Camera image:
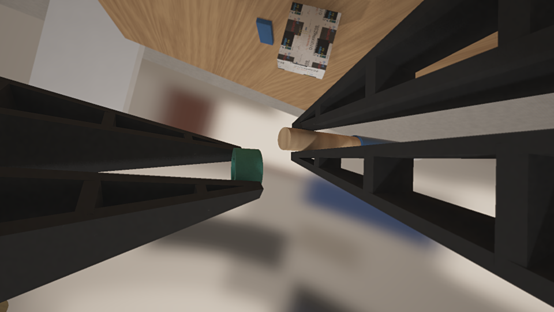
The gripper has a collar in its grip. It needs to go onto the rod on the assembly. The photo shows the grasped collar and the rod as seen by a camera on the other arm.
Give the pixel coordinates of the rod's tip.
(283, 138)
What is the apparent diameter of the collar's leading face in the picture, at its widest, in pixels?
43 px
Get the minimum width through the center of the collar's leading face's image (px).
10 px
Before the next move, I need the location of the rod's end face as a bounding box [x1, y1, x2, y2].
[277, 126, 290, 150]
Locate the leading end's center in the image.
(257, 170)
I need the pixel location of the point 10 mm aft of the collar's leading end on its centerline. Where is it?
(235, 169)
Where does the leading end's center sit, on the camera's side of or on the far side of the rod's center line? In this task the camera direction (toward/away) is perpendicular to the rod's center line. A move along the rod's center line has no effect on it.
Far side
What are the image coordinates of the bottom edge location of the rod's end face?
(283, 150)
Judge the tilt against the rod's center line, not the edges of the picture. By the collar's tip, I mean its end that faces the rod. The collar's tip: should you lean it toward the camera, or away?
away
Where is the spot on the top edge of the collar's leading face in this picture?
(258, 149)
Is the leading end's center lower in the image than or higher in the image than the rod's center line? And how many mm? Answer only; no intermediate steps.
Lower, 14.3 mm
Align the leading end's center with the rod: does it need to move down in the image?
No
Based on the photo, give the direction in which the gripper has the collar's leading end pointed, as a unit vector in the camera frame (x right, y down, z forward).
[0.95, 0.04, 0.32]
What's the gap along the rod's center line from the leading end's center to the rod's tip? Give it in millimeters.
7.0 mm
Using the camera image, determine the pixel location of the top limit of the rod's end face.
(284, 127)
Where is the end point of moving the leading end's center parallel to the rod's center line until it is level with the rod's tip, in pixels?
(271, 170)
